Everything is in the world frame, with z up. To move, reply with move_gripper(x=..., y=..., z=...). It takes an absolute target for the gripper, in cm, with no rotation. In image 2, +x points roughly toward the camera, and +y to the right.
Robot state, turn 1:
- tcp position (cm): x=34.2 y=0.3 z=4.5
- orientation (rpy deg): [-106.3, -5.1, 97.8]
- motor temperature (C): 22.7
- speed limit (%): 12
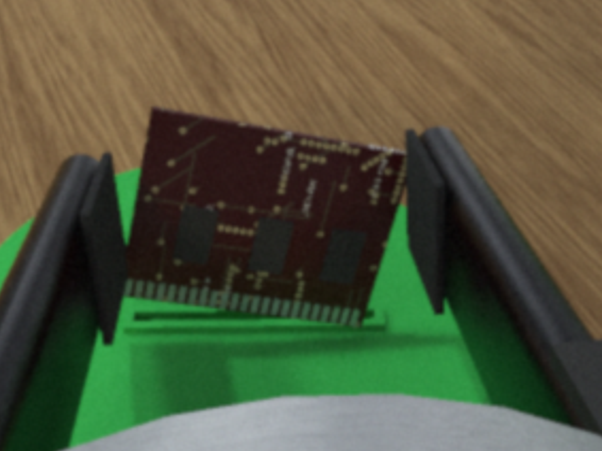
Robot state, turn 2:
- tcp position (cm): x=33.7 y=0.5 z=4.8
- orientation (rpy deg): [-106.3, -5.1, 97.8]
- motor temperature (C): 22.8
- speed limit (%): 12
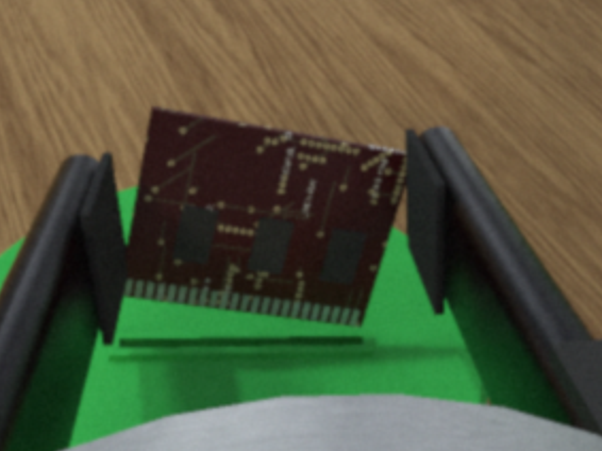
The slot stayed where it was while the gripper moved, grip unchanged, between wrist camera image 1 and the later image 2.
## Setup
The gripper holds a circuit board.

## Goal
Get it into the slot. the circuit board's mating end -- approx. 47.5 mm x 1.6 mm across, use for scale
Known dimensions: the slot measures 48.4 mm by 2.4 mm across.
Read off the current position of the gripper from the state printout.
x=33.7 y=0.5 z=4.8
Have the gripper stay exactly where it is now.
move_gripper(x=33.7, y=0.5, z=4.8)
